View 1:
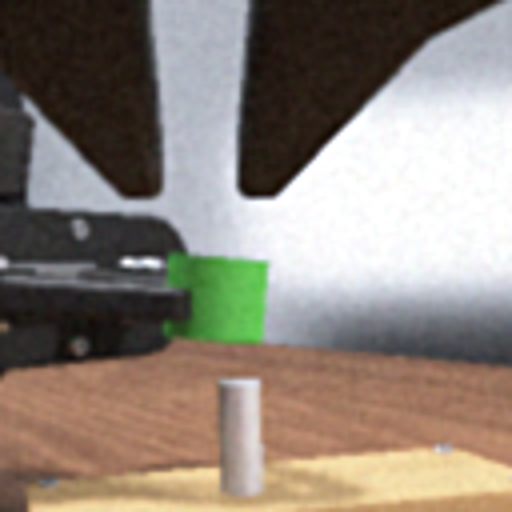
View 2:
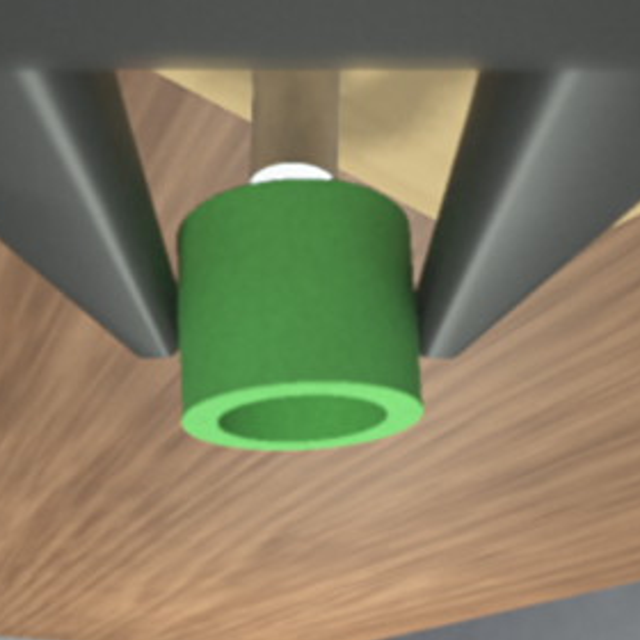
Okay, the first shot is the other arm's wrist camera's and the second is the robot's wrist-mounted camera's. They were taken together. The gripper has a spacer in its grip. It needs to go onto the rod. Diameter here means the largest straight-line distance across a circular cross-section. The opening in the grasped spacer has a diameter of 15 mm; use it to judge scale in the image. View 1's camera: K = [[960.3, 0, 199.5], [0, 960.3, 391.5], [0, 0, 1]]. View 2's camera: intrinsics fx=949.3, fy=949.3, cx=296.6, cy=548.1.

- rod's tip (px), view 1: (237, 381)
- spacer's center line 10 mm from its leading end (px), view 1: (216, 291)
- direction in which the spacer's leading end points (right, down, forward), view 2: [-0.05, -0.99, 0.14]
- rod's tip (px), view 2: (293, 192)
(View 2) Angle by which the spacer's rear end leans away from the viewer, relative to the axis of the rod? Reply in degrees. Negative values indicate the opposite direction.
5
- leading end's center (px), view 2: (293, 236)
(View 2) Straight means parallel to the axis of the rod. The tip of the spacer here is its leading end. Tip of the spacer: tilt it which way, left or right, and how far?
4° to the right
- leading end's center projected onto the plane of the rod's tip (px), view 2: (295, 151)
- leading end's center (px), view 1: (212, 338)
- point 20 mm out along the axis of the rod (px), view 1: (234, 284)
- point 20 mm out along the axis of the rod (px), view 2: (288, 380)
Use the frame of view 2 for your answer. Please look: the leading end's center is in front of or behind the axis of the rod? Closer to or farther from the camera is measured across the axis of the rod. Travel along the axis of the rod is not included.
in front
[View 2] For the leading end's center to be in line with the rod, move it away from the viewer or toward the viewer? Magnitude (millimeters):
6.3 mm away
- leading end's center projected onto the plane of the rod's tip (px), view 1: (214, 380)
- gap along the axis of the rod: 8.8 mm
